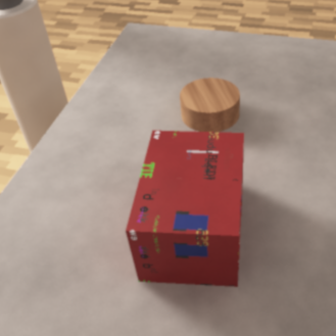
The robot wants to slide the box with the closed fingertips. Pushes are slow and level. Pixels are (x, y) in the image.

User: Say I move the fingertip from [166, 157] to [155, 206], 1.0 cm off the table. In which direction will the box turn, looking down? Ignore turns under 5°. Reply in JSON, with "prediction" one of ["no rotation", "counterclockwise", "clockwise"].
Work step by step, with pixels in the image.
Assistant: In the image, it goes mostly down.
The center of mass is at [193, 204]. Projected to the push's height, it's at [194, 222].
The push's line passes left of the center of mass.
Pushing down, left of the center of mass, turns it counterclockwise.
Answer: {"prediction": "counterclockwise"}
